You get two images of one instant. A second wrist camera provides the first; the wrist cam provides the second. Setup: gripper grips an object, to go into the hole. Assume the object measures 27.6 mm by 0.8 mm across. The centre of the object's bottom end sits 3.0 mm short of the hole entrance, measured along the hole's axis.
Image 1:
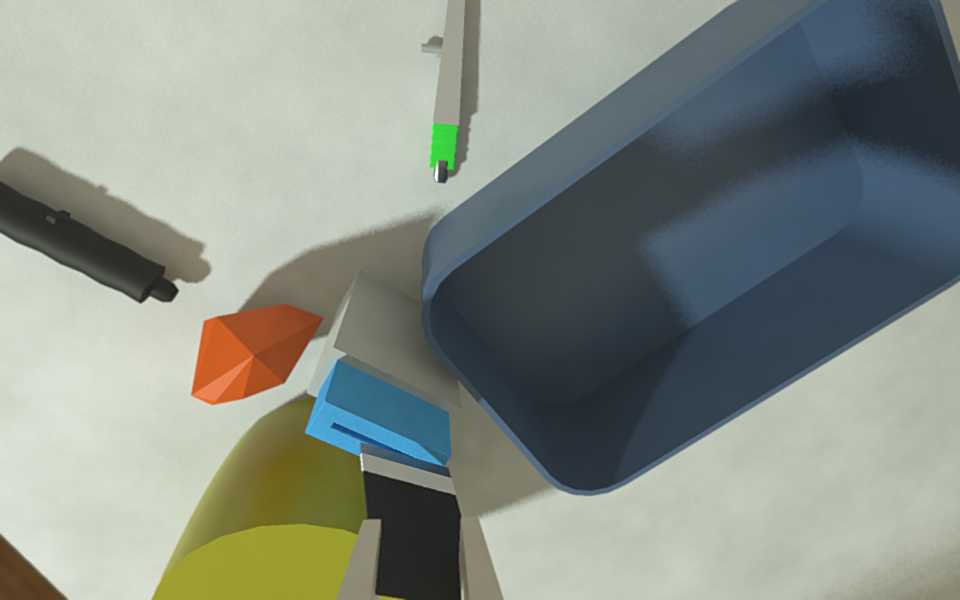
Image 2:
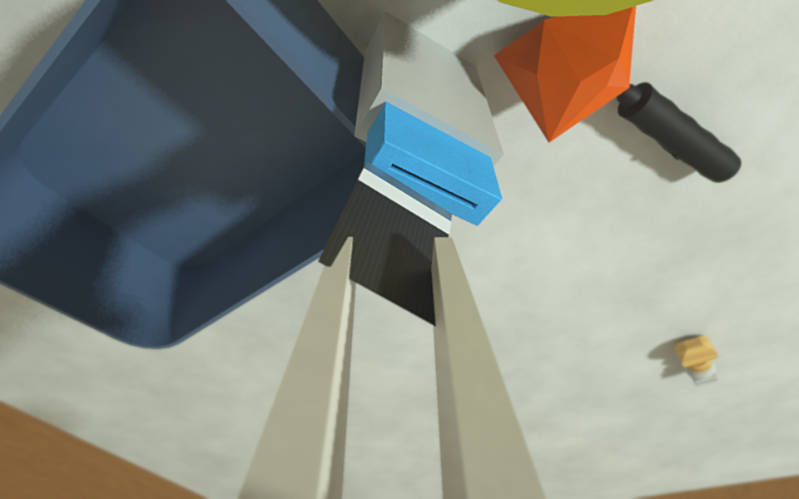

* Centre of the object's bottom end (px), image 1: (405,456)
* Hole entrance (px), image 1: (379,445)
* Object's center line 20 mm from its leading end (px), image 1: (417,515)
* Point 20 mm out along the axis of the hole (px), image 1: (373,496)
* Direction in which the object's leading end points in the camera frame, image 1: [-0.25, -0.47, 0.85]
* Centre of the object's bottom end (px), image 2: (409,189)
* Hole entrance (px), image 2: (434,187)
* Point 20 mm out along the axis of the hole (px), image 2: (439,234)
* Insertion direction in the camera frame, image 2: [-0.01, -0.69, 0.72]
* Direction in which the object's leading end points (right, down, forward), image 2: [0.16, -0.60, 0.78]
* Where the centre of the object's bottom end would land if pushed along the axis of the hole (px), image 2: (409,182)
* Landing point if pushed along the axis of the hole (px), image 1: (406,449)

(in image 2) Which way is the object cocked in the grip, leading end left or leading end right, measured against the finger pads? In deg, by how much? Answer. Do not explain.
9.9° right

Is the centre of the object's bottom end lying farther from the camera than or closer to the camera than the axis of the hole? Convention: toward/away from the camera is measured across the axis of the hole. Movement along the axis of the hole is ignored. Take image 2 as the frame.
Closer

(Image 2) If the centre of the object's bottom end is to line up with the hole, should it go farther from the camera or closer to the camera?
Farther

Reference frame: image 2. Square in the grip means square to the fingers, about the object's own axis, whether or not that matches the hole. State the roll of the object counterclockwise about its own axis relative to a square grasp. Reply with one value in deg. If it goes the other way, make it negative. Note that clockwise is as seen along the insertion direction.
-30.2

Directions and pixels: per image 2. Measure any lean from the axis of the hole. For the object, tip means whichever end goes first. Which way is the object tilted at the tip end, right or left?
Right

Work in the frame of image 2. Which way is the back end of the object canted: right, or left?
It's canted left.

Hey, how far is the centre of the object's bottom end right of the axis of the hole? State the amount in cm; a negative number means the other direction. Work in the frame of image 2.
-0.69

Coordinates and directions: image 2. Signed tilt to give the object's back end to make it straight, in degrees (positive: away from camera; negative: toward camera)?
+7.2°

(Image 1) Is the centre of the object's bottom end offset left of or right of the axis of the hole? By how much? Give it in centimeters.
0.72 cm right

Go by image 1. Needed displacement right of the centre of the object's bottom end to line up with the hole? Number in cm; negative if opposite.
-0.72

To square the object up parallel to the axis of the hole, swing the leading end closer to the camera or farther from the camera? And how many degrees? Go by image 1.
5.3° farther

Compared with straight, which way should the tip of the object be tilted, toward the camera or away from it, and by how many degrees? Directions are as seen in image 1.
Away from the camera, 5.3°
